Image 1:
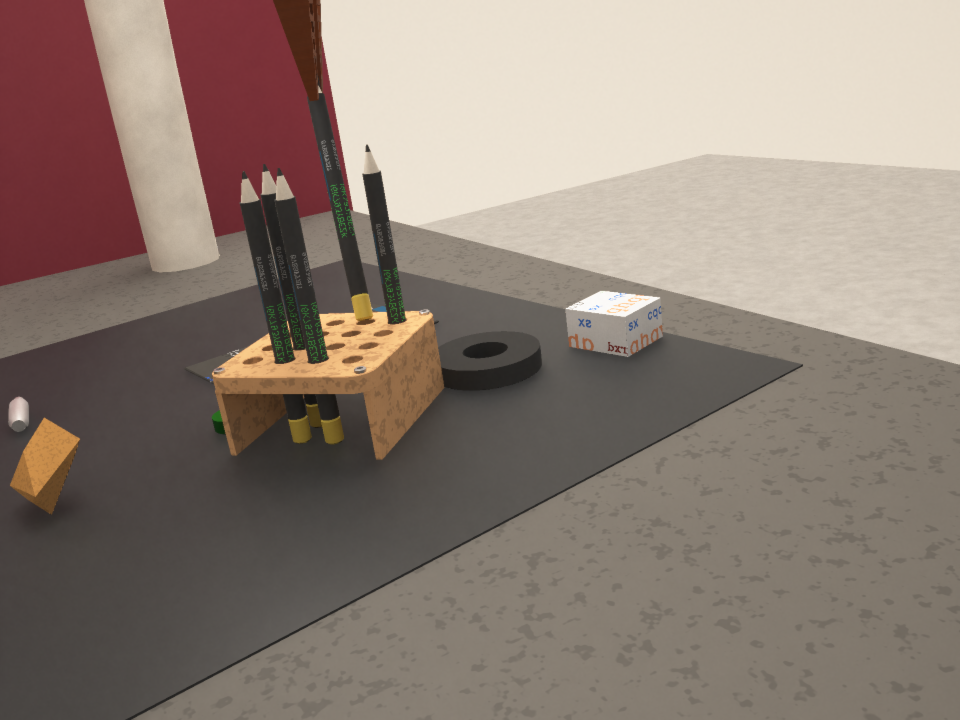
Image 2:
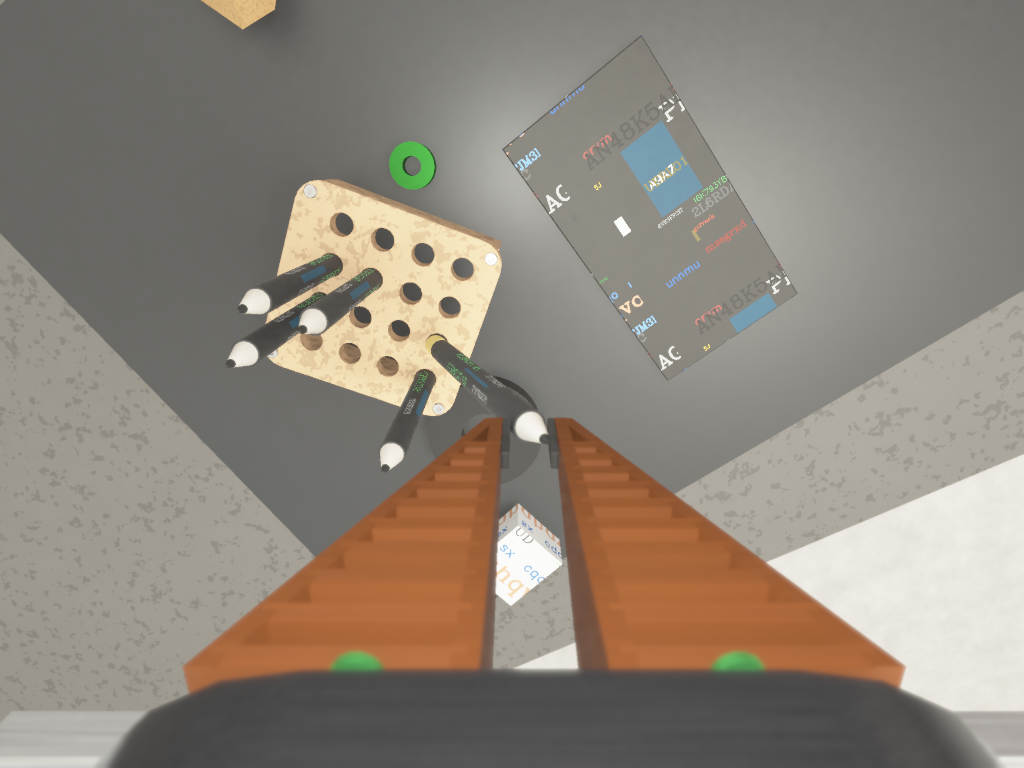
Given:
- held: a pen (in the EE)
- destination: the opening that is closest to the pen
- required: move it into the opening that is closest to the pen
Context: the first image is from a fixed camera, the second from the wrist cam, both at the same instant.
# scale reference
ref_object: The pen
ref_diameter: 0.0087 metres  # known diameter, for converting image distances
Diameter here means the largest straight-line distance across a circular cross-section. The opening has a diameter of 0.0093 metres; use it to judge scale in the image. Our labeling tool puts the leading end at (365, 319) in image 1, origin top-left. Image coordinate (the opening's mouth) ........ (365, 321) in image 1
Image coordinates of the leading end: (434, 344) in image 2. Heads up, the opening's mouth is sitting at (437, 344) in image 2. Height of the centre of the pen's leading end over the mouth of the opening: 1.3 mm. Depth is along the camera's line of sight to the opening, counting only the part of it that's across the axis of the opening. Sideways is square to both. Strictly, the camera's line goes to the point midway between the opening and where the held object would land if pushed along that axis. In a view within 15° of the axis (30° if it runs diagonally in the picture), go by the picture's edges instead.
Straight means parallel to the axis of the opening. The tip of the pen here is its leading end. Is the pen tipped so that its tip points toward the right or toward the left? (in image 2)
Its tip points toward the left.
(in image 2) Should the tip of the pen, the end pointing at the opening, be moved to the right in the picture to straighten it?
Yes
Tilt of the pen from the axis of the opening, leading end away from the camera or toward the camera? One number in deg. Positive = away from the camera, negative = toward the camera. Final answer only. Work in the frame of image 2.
13
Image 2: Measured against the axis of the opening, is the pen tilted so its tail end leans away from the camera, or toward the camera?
toward
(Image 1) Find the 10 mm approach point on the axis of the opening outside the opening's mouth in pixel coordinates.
(362, 302)
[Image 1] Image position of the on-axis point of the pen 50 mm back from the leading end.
(343, 220)
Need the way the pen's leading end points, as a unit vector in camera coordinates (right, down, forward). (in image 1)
[0.22, 0.98, 0.00]
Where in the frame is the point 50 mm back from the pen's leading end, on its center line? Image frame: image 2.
(465, 371)
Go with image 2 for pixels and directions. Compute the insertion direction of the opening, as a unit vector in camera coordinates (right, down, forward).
[0.00, -0.34, 0.94]
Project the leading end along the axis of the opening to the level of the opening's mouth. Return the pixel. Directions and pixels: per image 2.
(435, 344)
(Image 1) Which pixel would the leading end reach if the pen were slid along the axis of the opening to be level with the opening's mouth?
(365, 322)
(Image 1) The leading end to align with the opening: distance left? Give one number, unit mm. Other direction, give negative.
-0.2
